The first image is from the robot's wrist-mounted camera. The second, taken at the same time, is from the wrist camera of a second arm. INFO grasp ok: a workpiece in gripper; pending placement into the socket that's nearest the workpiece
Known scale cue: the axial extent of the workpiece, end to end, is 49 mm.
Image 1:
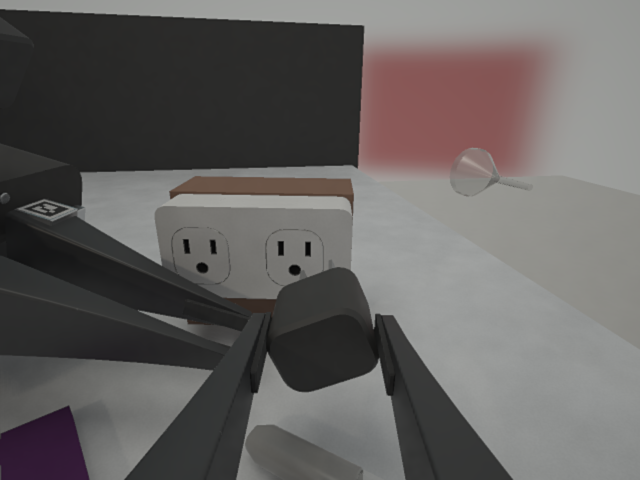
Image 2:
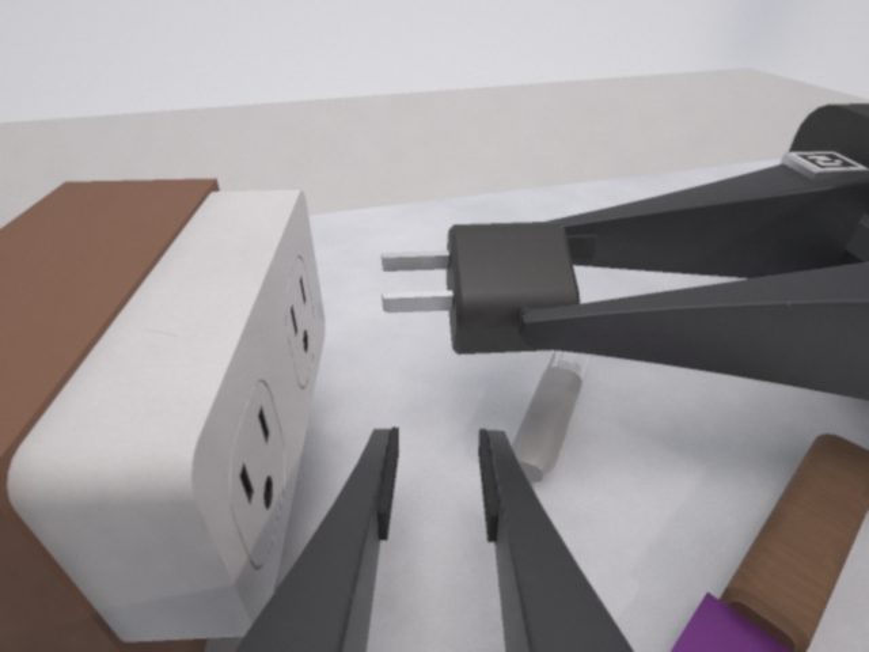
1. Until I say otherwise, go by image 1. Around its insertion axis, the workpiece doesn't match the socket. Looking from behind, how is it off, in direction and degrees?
Counter-clockwise by 23°

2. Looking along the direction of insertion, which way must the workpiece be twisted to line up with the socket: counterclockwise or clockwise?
clockwise
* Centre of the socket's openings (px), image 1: [294, 258]
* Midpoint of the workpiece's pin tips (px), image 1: [323, 281]
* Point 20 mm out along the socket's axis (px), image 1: [289, 278]
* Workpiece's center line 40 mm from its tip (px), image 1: [322, 337]
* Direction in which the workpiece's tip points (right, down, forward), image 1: [0.02, -0.36, 0.93]
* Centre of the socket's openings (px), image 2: [302, 322]
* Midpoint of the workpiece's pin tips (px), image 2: [383, 293]
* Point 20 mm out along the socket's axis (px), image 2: [383, 319]
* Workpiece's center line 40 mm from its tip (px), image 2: [530, 287]
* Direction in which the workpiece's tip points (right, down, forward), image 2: [-1.00, 0.04, -0.05]
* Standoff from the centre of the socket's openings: 19.2 mm
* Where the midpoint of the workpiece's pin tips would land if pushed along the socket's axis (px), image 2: [311, 295]
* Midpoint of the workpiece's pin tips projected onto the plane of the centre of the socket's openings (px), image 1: [324, 262]
